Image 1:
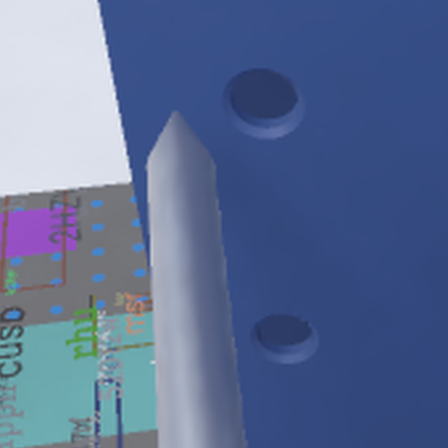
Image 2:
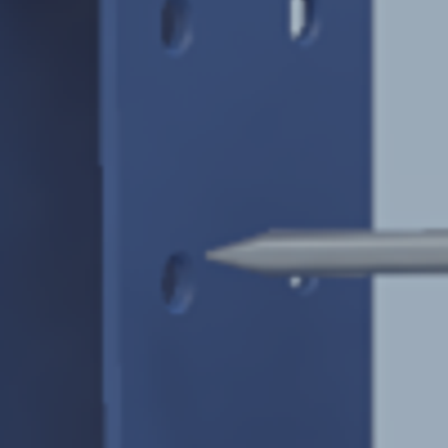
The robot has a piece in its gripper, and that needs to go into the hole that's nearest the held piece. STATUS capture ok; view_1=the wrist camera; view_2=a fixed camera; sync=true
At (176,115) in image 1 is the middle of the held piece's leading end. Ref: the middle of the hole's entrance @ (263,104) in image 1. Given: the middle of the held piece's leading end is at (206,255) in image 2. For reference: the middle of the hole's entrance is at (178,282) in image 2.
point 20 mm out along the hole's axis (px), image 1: (240,246)
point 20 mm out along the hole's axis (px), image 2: (326,289)
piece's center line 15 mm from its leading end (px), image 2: (328,254)
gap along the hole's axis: 7.6 mm
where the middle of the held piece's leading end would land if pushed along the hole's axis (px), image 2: (150,252)
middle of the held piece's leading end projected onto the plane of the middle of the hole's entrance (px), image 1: (188,66)
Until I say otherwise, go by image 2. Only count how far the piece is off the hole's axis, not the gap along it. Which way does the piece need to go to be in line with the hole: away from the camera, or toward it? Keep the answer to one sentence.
It needs to go away from the camera.
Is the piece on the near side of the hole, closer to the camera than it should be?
Yes
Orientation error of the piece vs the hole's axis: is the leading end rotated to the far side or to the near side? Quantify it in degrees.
10° to the near side
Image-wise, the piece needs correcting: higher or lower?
Lower
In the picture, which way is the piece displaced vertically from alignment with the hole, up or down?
Up
